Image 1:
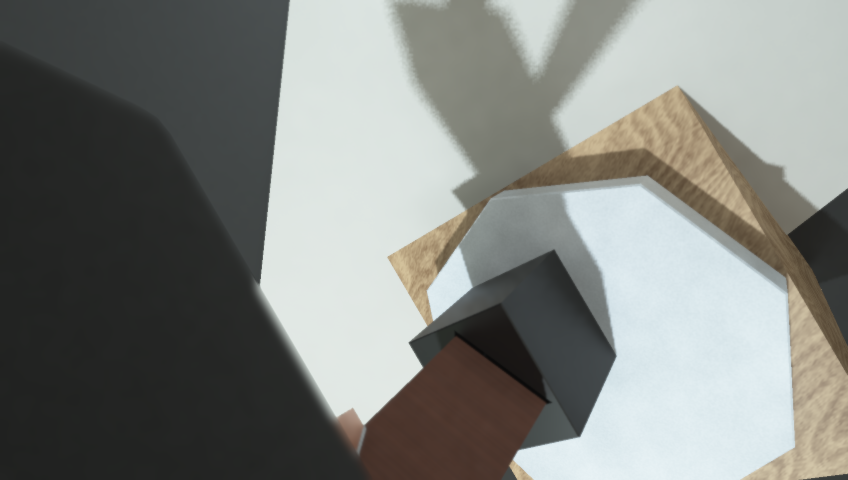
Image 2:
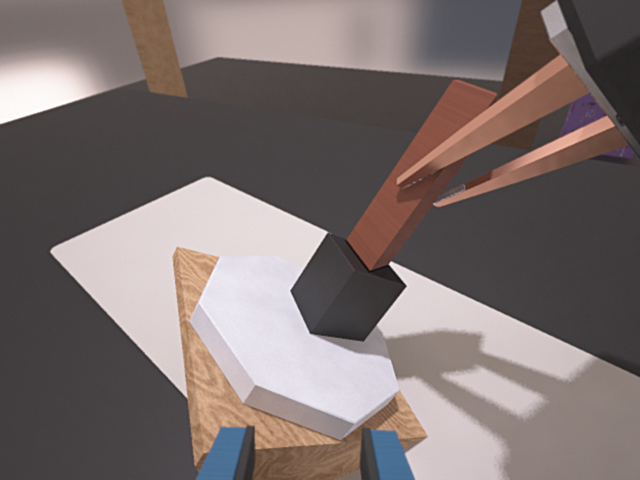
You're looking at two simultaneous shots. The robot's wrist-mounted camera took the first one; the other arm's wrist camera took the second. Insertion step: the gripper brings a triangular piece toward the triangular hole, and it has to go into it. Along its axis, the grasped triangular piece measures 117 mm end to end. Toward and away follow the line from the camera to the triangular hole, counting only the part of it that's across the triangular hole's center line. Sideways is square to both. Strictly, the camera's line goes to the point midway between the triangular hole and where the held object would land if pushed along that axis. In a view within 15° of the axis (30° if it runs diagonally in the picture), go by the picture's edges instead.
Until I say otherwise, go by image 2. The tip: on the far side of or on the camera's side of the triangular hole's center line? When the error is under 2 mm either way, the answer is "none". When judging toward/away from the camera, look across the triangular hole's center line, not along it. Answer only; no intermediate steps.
none
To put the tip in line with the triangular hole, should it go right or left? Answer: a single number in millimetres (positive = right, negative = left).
-0.4
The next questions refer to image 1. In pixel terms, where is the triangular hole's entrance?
[487, 387]
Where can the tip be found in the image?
[488, 386]
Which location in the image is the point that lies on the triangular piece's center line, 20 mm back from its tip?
[460, 422]
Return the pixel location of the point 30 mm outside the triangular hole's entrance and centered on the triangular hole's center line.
[443, 442]
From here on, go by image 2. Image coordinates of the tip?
[367, 259]
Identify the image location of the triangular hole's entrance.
[367, 258]
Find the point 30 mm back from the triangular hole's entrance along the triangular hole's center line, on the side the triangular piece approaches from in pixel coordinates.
[393, 221]
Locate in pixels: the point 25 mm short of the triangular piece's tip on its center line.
[389, 228]
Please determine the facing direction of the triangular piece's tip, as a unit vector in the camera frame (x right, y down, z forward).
[-0.51, 0.79, 0.34]
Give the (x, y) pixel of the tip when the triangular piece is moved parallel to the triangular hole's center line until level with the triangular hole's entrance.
[367, 259]
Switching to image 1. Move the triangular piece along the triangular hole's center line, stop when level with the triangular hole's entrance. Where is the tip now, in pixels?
[488, 386]
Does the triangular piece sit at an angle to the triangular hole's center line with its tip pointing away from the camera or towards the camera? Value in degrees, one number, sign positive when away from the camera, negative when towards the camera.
0
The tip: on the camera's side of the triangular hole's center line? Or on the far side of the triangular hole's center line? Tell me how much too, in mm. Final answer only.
0.4 mm to the camera's side
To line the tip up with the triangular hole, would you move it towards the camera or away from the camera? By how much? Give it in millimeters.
0.4 mm away
